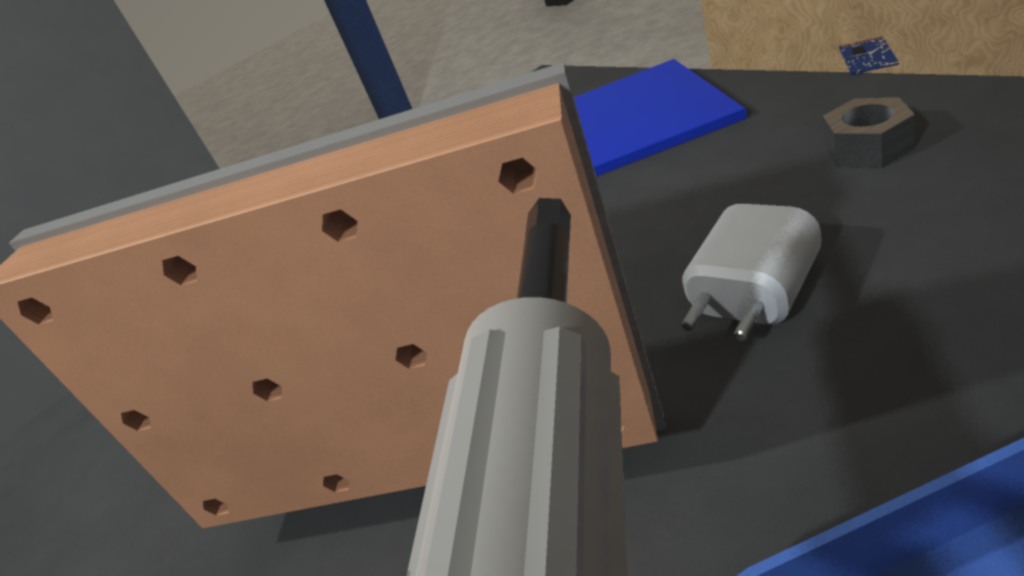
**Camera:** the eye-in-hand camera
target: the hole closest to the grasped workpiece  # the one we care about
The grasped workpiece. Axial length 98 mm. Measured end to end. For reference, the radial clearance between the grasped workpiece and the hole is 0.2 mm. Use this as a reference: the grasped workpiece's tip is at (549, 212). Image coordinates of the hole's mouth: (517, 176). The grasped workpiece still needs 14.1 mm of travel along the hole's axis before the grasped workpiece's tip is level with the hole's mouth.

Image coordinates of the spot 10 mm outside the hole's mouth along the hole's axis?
(517, 198)
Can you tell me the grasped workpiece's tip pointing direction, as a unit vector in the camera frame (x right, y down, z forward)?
[0.09, -0.63, 0.77]
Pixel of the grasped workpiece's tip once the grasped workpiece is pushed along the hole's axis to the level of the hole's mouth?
(548, 179)
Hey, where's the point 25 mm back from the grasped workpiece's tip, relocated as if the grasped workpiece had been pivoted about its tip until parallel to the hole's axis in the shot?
(552, 286)
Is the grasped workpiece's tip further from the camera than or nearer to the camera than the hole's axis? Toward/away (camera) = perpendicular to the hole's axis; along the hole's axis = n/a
further
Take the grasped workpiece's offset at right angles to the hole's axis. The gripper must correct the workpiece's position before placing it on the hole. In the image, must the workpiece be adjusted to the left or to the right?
To the left
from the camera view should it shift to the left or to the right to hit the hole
to the left
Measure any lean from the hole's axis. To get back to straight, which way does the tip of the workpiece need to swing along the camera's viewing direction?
Away from the camera
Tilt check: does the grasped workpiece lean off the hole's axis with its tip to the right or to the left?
right
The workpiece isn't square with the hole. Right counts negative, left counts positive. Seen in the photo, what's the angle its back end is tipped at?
3.9°
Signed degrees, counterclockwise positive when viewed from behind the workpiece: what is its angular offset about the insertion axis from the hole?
-18.1
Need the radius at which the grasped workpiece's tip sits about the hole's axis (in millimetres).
6.7
